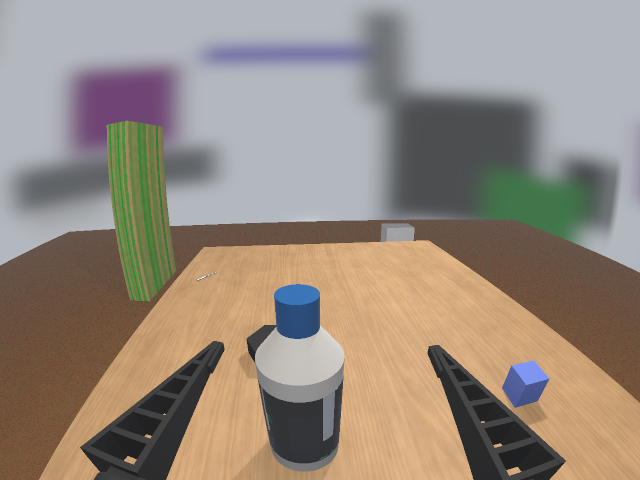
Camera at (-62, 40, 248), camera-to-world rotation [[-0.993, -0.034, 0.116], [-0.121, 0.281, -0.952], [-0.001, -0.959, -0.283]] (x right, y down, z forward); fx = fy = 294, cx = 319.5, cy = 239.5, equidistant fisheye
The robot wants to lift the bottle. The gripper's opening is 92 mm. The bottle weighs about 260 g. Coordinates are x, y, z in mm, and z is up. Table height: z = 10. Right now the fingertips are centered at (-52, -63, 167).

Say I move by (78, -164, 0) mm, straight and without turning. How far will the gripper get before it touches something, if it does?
About 126 mm

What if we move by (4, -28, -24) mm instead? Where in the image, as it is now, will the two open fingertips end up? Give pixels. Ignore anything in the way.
(243, 350) and (405, 353)

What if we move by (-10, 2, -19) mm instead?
(247, 382) and (440, 382)

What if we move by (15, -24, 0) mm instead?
(215, 316) and (390, 321)

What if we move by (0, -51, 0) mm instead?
(257, 296) and (410, 297)

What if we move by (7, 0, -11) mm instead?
(215, 361) and (409, 367)

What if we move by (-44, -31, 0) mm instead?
(327, 319) and (488, 313)

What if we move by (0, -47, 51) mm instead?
(249, 214) and (421, 216)

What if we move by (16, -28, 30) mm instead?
(210, 260) and (393, 263)
